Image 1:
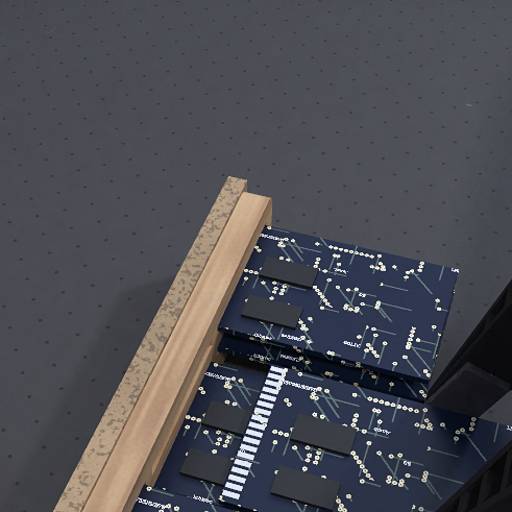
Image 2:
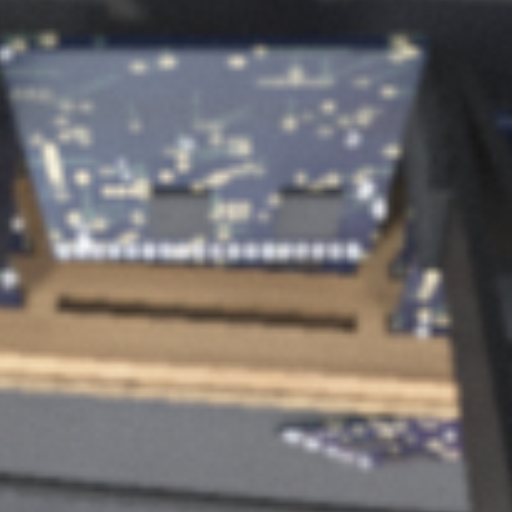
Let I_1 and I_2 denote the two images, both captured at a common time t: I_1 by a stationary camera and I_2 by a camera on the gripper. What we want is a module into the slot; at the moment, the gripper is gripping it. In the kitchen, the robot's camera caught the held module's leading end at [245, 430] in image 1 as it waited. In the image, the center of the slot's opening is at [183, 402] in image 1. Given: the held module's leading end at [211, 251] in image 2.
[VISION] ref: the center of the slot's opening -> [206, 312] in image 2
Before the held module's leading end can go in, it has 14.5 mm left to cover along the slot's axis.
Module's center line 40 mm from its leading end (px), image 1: [426, 480]
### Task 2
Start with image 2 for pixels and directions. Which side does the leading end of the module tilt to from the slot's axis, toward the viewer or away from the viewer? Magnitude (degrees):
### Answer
0°
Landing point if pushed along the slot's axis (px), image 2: [211, 288]
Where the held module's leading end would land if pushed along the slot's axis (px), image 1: [183, 413]
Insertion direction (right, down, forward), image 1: [-0.94, -0.22, 0.25]
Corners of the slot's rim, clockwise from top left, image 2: [57, 291], [357, 311], [357, 332], [54, 313]
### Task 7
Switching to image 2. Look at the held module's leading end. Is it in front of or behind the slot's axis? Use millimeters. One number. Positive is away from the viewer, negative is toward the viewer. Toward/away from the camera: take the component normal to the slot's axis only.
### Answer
3
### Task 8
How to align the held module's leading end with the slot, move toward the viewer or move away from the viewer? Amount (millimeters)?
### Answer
Toward, 3 mm
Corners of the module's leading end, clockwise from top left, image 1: [270, 363], [270, 368], [218, 503], [217, 499]
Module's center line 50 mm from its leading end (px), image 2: [211, 71]
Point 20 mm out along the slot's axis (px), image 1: [270, 426]
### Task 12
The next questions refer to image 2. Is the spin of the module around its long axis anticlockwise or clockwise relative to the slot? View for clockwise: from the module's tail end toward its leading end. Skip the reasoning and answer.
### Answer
Anticlockwise
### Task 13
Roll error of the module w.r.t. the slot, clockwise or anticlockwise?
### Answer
Anticlockwise
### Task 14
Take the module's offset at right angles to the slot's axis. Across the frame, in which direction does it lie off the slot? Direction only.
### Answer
right
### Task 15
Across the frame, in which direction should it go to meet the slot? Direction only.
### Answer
left
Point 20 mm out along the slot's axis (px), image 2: [205, 261]
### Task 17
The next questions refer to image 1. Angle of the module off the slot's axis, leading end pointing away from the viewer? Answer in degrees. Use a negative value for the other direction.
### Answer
0
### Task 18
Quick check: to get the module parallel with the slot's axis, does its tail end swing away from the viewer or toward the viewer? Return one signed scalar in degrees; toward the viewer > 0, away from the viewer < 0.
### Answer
0
